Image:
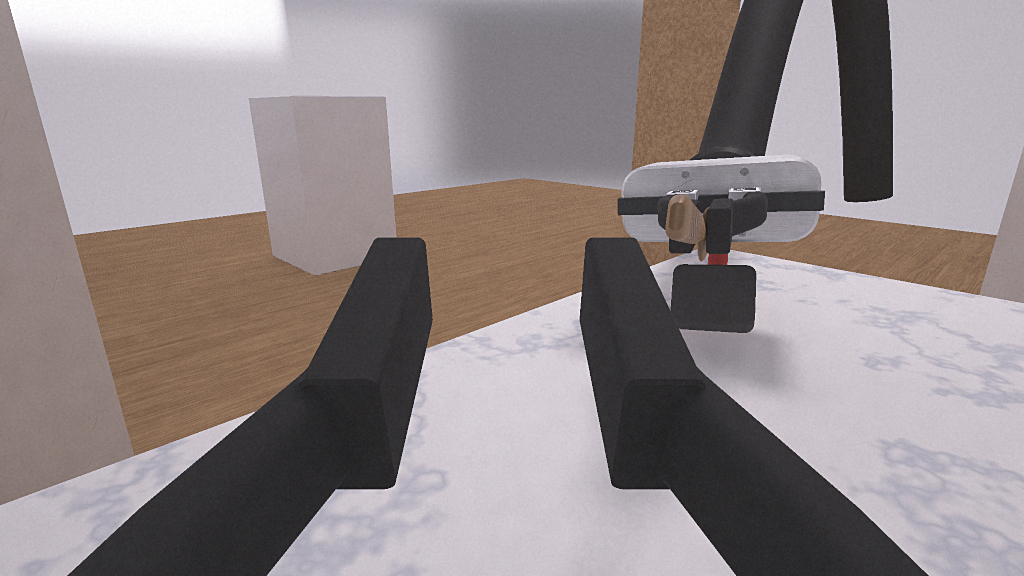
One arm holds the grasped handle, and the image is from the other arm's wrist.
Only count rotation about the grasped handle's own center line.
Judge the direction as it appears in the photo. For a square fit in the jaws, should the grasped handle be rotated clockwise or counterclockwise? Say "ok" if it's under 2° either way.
Counterclockwise
